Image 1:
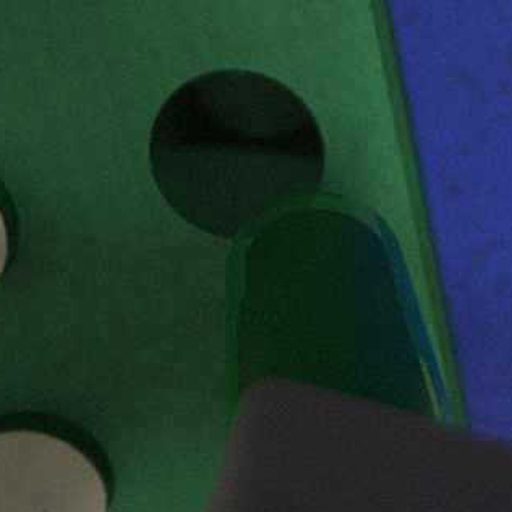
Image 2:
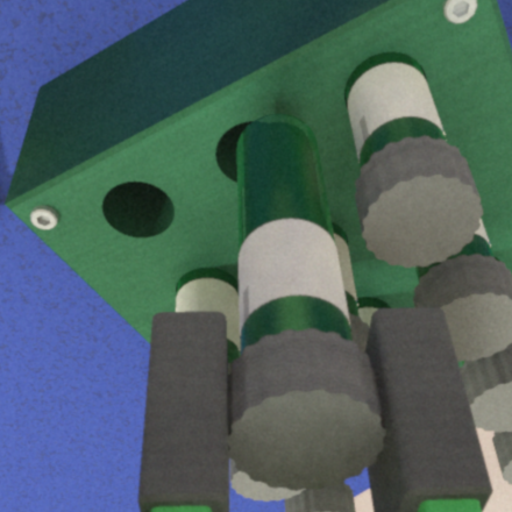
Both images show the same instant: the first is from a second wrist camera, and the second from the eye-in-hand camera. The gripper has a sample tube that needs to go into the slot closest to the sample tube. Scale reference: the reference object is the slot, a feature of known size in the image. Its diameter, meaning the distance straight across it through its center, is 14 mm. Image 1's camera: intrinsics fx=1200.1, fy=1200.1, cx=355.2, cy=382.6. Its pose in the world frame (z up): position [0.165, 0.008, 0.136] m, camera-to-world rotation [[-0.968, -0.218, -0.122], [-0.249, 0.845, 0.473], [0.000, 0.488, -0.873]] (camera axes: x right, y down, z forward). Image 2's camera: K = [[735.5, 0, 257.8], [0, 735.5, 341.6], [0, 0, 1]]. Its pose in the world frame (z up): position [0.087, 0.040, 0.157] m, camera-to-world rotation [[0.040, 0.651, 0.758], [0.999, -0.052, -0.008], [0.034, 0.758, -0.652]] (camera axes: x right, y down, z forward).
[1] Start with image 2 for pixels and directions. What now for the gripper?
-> Tilt the sample tube's rear end 6° to the far side, pivoting on its tip. Shift the sample tube 4.1 mm left and 7.5 mm to the far side. Then guide it straight in.
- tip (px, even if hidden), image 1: [314, 270]
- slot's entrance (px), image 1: [237, 157]
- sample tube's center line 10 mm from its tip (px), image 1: [324, 333]
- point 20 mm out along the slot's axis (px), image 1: [210, 256]
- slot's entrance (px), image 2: [253, 154]
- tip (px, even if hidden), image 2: [277, 148]
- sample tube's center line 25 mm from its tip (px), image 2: [285, 236]
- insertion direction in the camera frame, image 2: [-0.03, -0.76, 0.65]
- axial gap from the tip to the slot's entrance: 9.4 mm
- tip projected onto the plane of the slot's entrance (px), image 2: [274, 117]
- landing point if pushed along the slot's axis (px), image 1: [317, 224]
